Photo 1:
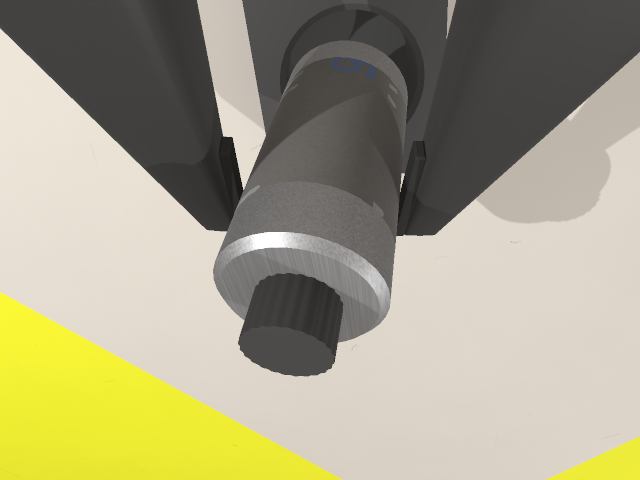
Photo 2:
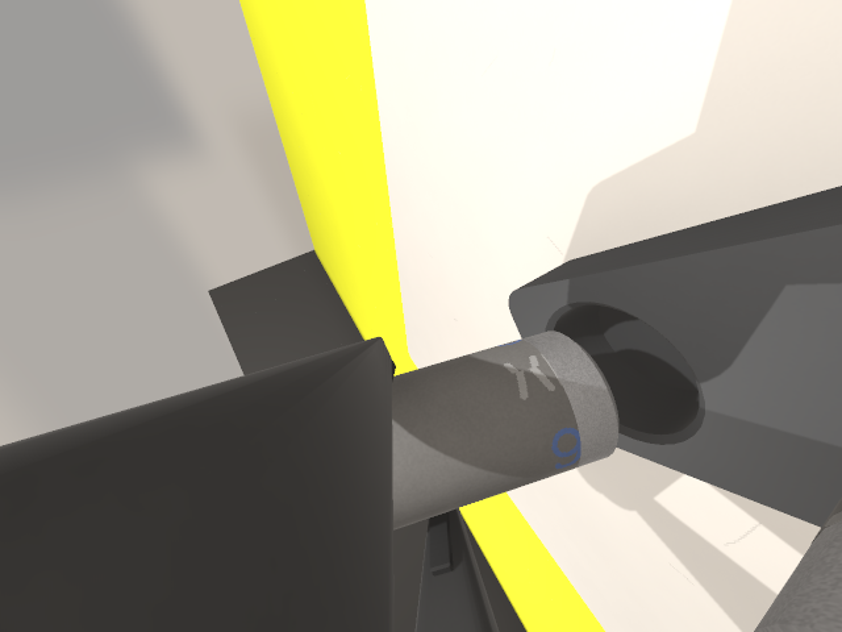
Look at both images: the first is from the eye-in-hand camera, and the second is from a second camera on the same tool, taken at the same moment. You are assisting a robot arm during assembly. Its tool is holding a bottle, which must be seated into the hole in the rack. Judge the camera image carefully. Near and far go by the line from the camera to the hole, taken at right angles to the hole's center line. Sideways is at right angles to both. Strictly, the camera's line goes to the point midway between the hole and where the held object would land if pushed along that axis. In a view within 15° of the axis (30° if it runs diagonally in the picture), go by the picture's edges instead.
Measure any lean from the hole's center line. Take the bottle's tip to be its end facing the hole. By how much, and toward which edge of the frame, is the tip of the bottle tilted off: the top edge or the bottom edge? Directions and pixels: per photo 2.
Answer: 17° toward the bottom edge
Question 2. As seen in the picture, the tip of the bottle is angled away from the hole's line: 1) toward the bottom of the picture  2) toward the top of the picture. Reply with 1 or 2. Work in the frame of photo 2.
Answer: 1
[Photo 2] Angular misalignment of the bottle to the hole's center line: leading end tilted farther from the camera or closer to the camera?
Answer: Closer
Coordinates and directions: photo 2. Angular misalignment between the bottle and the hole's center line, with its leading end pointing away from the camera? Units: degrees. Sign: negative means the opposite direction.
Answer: -5
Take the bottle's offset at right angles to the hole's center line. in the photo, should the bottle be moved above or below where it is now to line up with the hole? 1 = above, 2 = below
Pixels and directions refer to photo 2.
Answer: 2
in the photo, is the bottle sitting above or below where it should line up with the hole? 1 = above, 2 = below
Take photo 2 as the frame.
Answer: 1
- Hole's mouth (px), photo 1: [351, 83]
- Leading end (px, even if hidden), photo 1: [347, 95]
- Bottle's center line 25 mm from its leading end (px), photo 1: [336, 143]
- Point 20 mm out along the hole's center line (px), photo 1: [354, 101]
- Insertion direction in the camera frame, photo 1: [0.01, -0.55, 0.84]
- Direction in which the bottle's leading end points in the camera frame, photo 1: [0.17, -0.74, 0.66]
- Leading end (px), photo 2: [575, 389]
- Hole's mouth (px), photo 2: [607, 372]
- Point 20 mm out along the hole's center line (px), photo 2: [562, 406]
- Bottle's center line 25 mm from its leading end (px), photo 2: [496, 414]
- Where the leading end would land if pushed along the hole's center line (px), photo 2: [605, 367]
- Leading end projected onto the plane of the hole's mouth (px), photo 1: [346, 83]
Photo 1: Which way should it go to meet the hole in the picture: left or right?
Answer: Right
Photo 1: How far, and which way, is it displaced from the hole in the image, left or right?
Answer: 1.9 mm left
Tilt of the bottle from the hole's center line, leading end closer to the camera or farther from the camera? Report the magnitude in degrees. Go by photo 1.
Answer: 13 degrees closer
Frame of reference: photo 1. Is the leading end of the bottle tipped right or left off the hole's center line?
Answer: Right
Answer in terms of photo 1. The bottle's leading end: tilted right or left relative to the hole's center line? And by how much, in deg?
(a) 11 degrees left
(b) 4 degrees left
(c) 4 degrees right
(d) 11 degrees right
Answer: d
